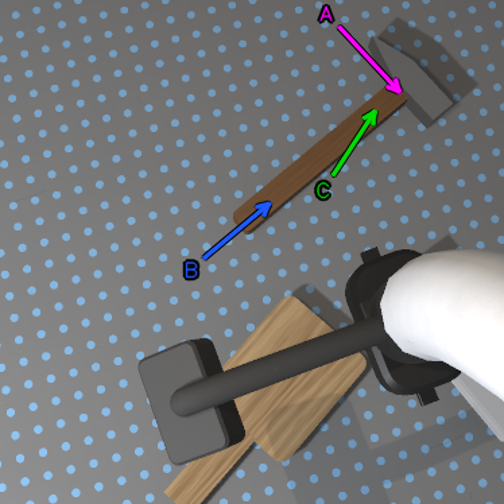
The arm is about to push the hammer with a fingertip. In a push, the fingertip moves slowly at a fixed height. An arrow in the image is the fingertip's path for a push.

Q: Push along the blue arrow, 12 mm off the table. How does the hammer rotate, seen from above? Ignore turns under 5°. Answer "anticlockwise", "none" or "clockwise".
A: none
